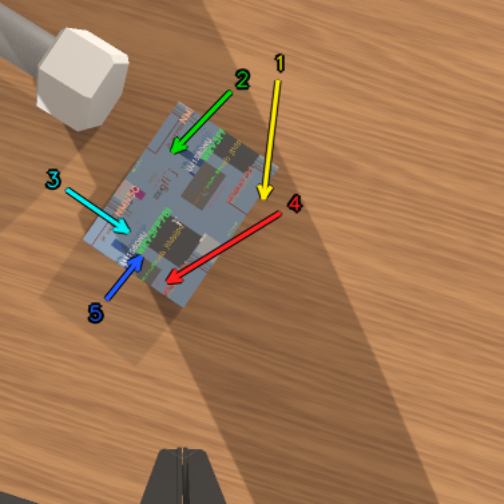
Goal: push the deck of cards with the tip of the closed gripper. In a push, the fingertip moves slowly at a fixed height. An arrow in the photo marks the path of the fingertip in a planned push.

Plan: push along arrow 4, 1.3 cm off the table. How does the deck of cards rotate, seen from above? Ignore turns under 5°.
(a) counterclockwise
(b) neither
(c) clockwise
c
